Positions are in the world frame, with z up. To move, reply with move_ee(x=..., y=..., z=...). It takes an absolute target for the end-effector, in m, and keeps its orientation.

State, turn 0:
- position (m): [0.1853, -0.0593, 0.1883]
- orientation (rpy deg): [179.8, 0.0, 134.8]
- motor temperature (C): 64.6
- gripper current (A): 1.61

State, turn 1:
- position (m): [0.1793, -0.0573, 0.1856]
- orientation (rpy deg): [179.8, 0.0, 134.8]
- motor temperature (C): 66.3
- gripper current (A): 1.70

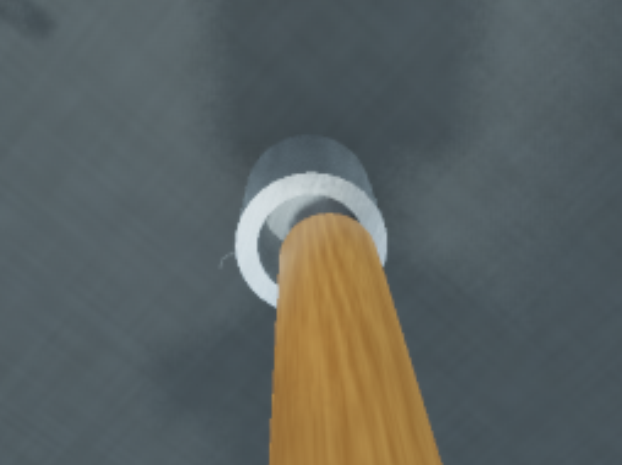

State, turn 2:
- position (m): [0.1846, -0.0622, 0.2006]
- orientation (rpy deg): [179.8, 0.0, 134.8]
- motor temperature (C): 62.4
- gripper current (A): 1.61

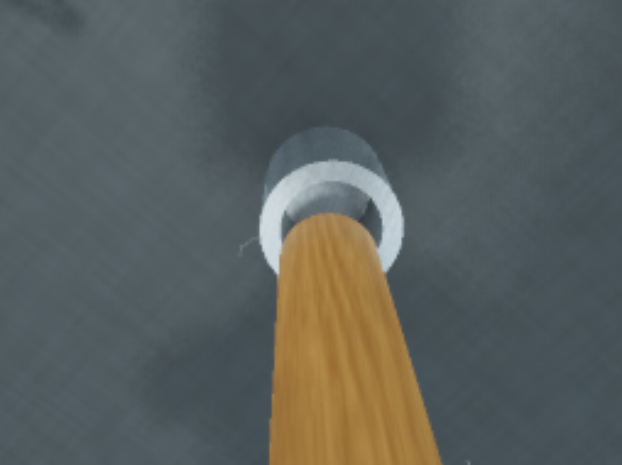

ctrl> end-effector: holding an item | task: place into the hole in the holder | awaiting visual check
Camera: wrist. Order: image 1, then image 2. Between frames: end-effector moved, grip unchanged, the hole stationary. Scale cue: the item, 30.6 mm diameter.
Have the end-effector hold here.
move_ee(x=0.1846, y=-0.0622, z=0.2006)
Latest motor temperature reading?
62.4 C
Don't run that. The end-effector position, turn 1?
[0.1793, -0.0573, 0.1856]
